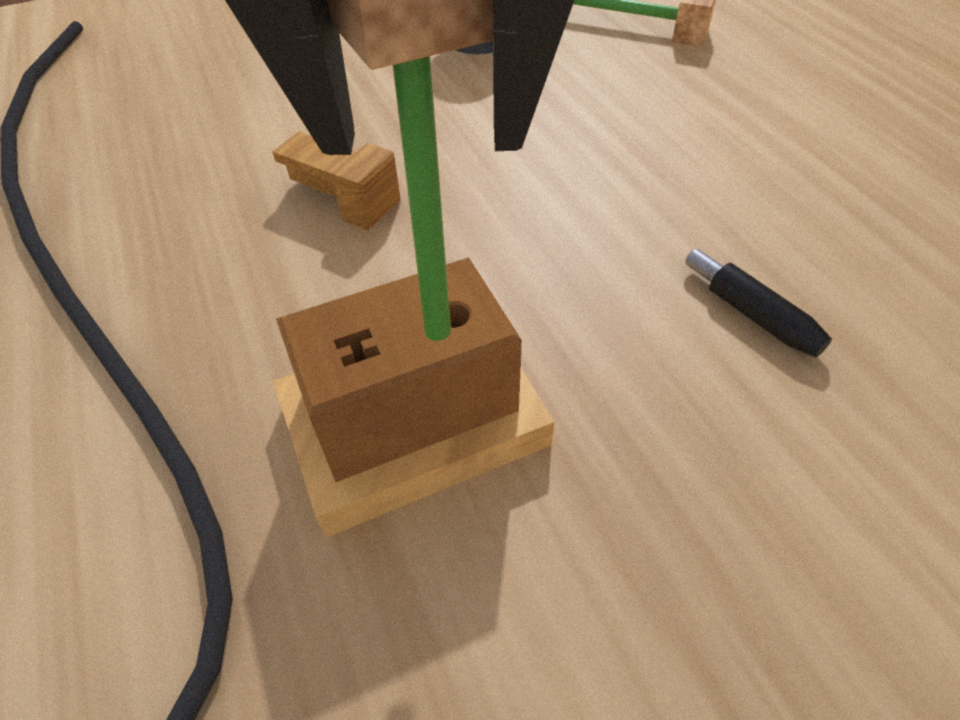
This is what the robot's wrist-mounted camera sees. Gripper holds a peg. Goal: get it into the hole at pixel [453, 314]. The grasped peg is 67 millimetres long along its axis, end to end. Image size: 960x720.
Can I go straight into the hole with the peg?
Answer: Not yet. Shift the peg 3.3 mm to the right and 10.1 mm away from the viewer. Then guide it straight in.
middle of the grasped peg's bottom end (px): [437, 331]
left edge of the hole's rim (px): [438, 315]
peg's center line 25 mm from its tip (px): [427, 221]
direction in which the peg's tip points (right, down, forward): [0.01, 0.65, 0.76]
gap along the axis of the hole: 6.8 mm
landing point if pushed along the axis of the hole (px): [440, 354]
